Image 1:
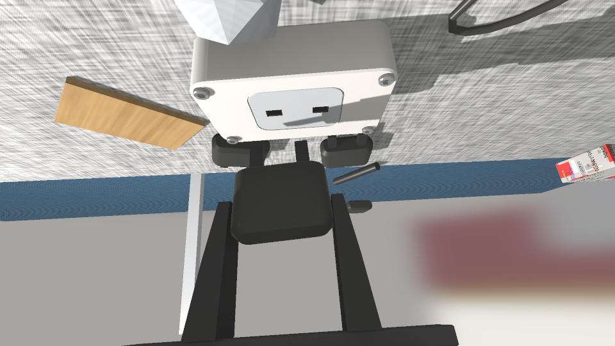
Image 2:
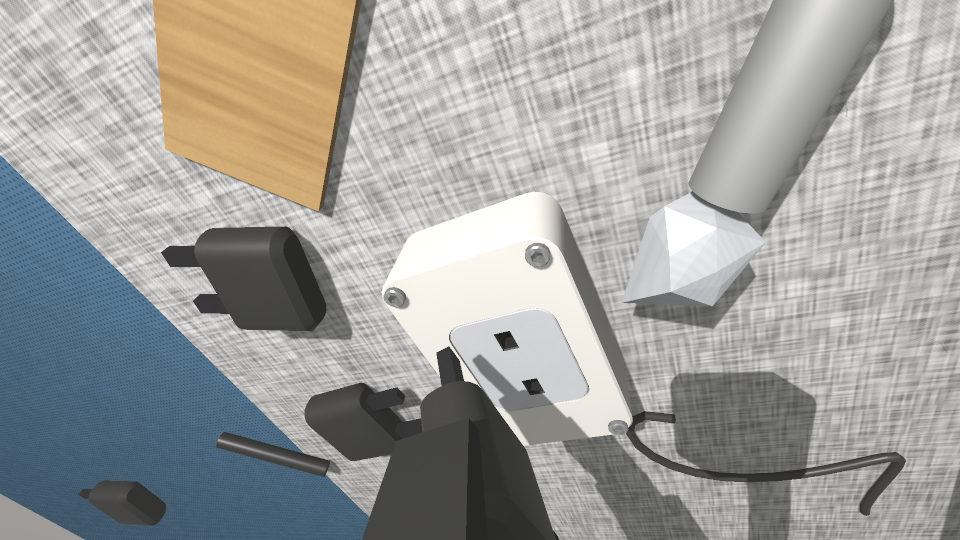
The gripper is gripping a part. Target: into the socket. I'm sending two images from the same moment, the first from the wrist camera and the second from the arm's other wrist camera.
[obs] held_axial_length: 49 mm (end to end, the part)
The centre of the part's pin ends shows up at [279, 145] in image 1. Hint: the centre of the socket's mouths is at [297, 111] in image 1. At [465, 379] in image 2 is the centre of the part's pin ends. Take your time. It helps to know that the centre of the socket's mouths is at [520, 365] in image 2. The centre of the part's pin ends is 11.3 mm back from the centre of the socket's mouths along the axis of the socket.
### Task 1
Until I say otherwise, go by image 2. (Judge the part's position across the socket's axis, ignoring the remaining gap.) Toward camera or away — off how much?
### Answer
3.2 mm toward the camera.
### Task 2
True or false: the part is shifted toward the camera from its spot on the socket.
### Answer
True
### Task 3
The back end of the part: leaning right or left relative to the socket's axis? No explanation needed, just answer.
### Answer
right
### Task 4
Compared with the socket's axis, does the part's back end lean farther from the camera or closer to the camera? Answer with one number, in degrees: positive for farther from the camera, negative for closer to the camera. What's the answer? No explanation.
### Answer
-8
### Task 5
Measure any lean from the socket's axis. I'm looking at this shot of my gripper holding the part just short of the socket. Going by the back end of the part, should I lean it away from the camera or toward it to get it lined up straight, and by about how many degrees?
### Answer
Away from the camera, 8°
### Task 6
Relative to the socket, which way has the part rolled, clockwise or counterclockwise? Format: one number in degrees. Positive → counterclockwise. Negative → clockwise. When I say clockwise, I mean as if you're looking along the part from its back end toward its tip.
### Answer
0
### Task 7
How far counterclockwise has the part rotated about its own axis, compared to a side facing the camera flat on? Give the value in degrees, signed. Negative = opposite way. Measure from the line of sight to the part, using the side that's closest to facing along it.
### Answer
18
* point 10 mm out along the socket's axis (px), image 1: [298, 130]
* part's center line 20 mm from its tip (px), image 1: [280, 176]
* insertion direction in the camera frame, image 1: [-0.06, -0.94, 0.32]
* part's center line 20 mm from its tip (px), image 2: [478, 436]
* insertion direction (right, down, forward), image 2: [0.14, -0.60, 0.79]
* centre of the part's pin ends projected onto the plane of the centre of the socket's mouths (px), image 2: [471, 350]
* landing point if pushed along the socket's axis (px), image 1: [278, 125]
